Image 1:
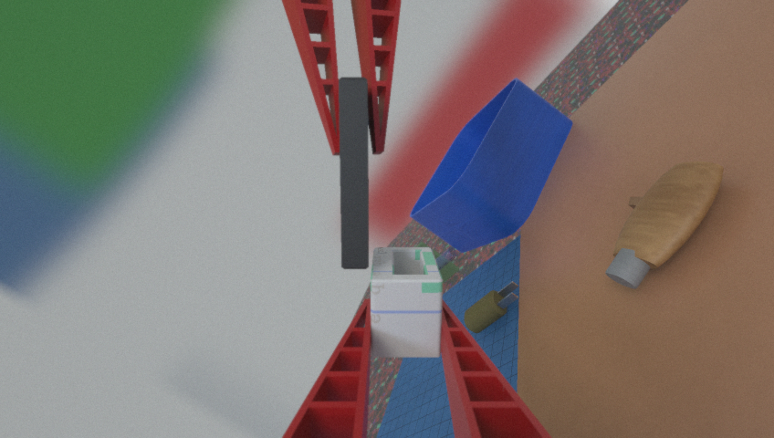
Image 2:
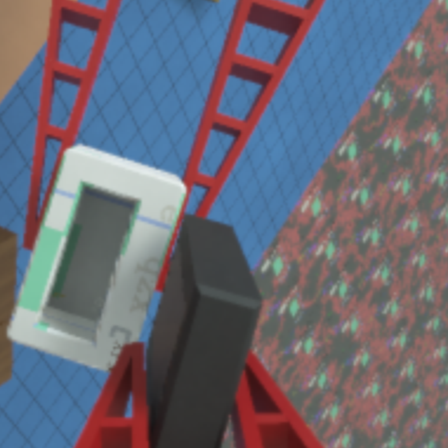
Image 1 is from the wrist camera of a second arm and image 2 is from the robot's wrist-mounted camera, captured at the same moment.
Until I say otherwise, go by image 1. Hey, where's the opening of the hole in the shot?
(408, 261)

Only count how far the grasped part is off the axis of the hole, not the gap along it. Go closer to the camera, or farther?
Farther.

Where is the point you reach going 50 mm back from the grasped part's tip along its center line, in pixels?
(355, 130)

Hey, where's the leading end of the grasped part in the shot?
(356, 260)

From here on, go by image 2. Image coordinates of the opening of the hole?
(87, 263)

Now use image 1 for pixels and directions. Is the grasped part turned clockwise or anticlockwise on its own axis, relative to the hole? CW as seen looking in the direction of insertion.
anticlockwise

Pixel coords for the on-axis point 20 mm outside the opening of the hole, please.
(408, 212)

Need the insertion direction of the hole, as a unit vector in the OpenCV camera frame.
[0.00, 0.97, 0.22]

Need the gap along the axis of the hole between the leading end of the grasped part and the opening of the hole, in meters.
0.001 m

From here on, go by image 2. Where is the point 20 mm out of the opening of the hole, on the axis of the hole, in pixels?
(82, 277)

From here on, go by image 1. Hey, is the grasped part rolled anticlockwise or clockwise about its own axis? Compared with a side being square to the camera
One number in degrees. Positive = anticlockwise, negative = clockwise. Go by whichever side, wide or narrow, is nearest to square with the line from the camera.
-2

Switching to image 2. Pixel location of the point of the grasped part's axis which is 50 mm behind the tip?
(197, 354)

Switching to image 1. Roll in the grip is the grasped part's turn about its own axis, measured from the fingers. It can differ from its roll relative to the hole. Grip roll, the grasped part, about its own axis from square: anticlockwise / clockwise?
clockwise

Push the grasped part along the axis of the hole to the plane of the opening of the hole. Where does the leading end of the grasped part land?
(356, 263)

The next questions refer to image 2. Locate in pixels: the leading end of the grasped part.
(189, 284)

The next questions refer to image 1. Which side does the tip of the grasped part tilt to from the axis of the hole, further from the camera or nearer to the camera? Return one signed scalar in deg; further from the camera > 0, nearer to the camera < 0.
-4

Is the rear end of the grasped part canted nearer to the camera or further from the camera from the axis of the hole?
further

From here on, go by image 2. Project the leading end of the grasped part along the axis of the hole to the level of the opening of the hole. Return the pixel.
(188, 283)
